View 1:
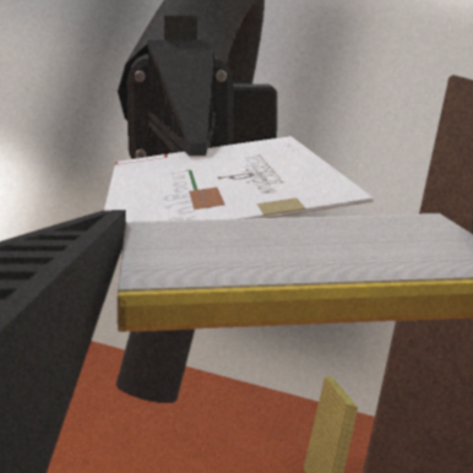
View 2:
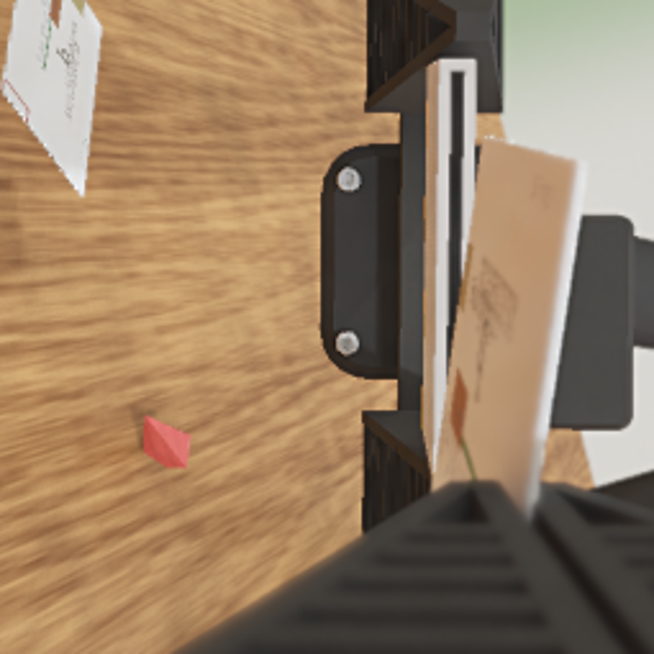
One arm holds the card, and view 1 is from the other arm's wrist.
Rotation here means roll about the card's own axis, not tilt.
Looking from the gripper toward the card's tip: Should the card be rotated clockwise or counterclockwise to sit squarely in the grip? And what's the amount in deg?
Counterclockwise, 7 deg

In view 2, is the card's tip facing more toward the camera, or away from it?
Away

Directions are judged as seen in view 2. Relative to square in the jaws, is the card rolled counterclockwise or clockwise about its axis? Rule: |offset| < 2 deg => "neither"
Clockwise

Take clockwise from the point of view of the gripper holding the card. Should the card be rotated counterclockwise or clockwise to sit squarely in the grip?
Counterclockwise
